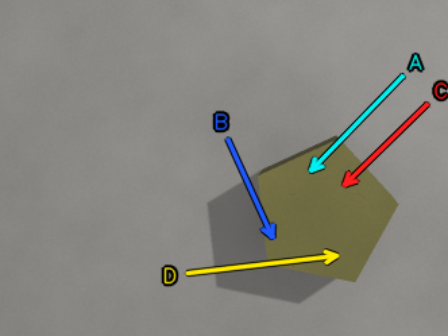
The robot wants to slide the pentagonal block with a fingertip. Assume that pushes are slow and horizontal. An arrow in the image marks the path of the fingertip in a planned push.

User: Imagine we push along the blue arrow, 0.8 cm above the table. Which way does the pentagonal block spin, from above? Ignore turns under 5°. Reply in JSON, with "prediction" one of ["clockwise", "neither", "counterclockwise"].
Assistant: {"prediction": "counterclockwise"}
